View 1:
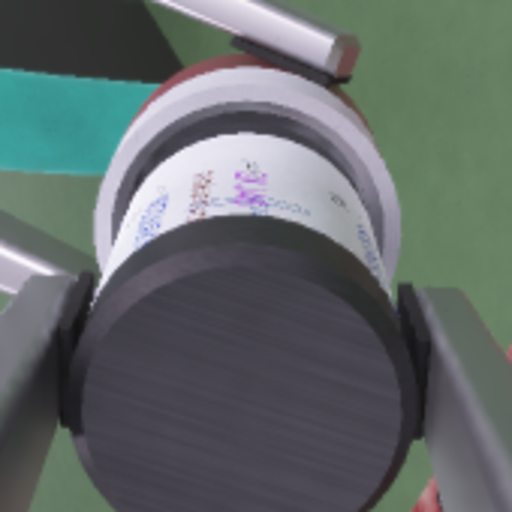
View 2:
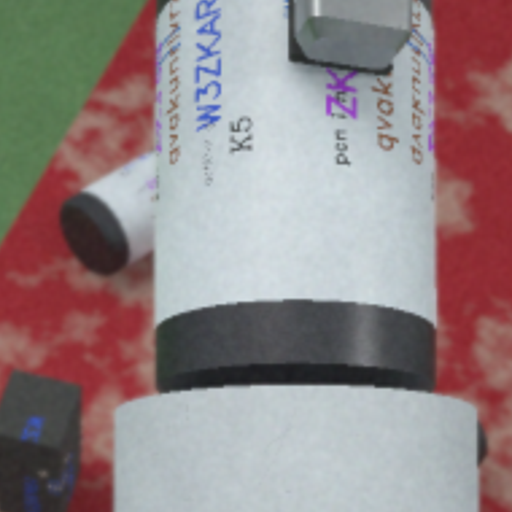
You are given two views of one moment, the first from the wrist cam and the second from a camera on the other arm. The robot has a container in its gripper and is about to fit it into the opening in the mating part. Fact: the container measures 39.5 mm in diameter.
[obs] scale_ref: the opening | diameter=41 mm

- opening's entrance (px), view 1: (247, 235)
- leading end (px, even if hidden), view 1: (247, 238)
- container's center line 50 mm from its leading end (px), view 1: (243, 360)
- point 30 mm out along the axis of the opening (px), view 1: (245, 299)
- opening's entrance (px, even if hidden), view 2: (295, 415)
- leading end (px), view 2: (295, 403)
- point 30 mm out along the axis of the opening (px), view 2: (295, 206)
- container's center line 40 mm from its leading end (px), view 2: (294, 126)
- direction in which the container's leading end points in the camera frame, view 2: [0.00, 1.00, -0.05]
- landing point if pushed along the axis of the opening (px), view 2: (295, 415)
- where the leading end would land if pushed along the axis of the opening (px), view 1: (247, 235)
